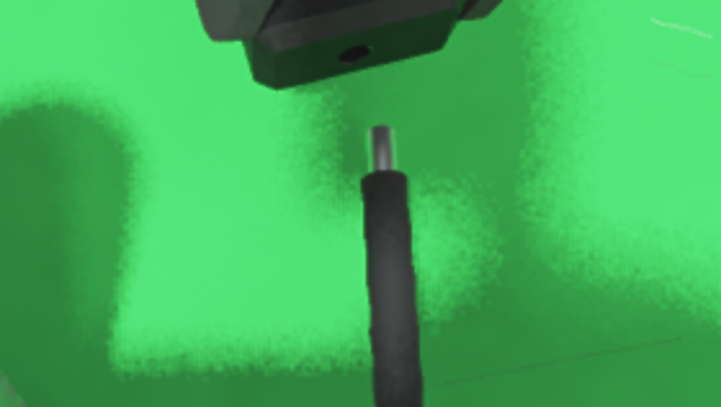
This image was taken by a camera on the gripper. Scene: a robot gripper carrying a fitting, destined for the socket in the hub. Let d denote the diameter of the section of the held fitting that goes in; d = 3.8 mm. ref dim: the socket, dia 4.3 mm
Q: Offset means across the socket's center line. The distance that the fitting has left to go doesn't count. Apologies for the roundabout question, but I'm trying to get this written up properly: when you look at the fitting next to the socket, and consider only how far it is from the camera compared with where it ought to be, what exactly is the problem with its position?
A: It's too far from the camera

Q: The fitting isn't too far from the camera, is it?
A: Yes, it is.

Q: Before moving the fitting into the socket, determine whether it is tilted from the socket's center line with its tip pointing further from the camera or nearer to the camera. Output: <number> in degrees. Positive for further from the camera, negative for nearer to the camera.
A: 12

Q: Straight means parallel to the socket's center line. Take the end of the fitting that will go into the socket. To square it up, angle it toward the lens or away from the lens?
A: Toward the lens

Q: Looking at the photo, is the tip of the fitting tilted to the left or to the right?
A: To the right.

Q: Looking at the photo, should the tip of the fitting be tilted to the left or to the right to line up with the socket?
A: To the left.

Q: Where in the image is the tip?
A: [380, 132]

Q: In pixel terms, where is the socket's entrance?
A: [354, 54]

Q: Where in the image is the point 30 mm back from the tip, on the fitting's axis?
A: [395, 343]

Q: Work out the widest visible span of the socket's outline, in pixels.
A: 33 px

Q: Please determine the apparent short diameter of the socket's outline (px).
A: 14 px

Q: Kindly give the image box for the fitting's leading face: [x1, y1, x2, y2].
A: [366, 124, 395, 140]

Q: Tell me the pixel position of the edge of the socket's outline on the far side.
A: [357, 61]

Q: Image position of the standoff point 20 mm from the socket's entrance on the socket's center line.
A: [399, 193]

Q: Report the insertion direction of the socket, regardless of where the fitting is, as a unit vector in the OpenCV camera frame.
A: [-0.26, -0.94, 0.22]

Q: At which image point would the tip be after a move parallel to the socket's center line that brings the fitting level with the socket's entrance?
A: [359, 66]

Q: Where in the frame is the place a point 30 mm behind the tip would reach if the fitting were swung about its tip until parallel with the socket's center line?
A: [449, 346]
